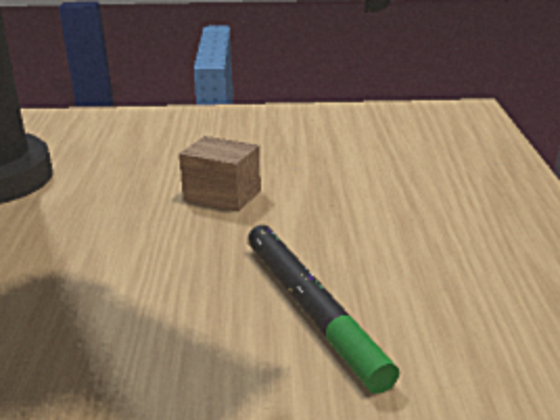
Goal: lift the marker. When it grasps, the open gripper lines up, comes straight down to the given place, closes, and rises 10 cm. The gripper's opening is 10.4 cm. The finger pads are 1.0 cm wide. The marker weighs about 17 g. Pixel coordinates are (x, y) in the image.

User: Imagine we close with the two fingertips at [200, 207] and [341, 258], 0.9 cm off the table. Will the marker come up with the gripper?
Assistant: No
